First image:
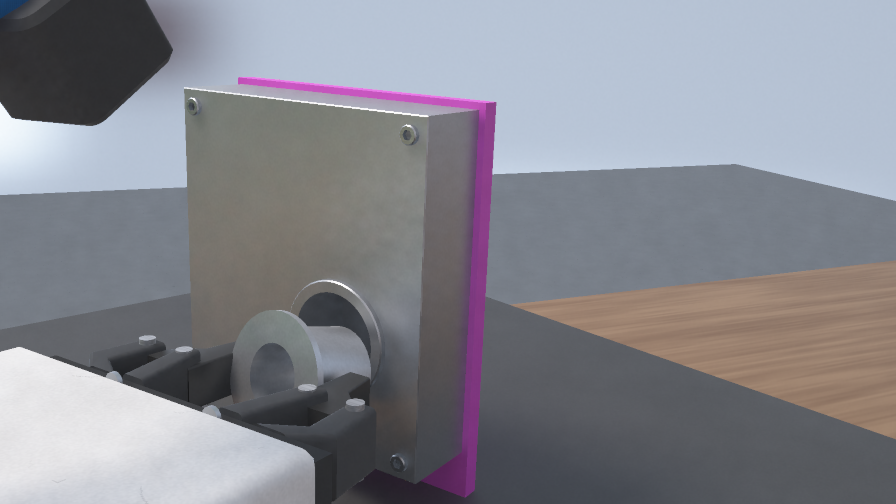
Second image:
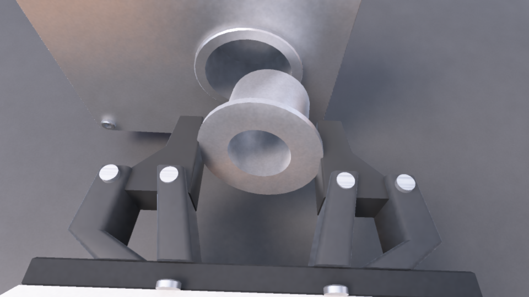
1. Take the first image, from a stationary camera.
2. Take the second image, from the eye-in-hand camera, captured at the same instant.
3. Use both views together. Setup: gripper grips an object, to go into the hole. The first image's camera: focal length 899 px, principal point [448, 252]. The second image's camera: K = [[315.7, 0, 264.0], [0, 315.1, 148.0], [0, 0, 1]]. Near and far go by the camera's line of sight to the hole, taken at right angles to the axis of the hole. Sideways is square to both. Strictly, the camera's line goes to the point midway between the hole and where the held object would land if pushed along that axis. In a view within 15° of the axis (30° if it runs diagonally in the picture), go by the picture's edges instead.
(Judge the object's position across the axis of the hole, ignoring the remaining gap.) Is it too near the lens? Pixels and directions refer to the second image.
No
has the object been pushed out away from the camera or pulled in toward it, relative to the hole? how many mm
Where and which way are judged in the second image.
pushed out away from the camera, 6.3 mm
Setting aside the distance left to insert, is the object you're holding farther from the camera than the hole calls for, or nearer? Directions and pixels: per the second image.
Farther
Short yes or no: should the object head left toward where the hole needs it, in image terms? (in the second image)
Yes
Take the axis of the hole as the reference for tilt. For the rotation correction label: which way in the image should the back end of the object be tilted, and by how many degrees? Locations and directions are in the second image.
Right, 7°
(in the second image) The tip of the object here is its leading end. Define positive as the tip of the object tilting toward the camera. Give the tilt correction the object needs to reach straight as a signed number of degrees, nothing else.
13
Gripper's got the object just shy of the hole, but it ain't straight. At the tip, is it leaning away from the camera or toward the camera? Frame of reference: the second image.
Away
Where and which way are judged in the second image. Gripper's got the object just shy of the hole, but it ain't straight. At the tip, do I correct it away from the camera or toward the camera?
Toward
